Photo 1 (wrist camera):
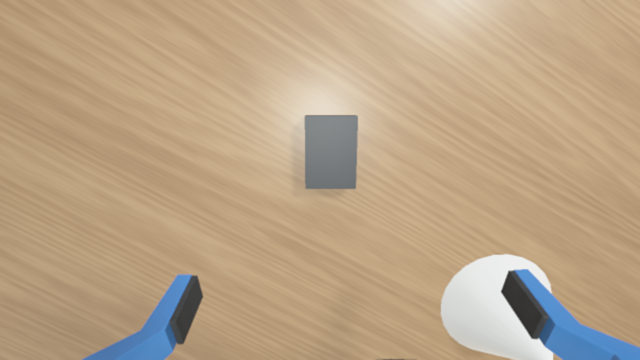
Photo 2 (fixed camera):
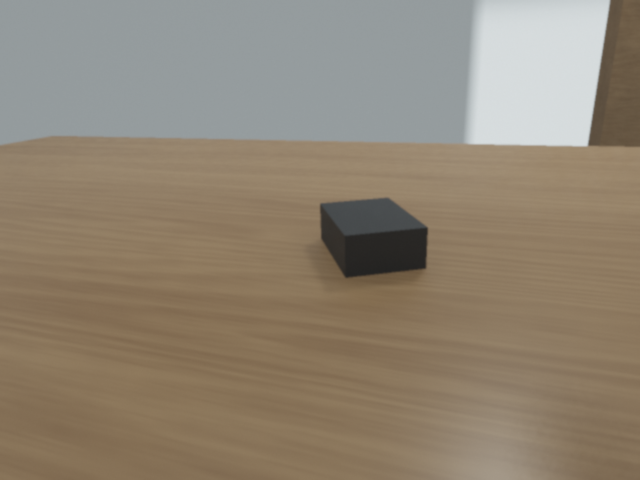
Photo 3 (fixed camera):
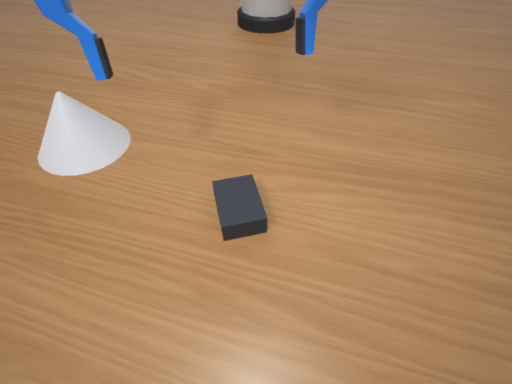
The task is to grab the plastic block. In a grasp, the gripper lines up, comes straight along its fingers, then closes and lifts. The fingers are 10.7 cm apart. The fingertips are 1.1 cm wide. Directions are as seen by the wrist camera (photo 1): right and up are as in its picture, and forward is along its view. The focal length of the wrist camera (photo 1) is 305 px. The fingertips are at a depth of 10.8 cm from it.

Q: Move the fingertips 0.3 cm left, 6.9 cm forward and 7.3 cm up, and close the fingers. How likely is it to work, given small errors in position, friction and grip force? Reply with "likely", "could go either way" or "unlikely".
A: likely
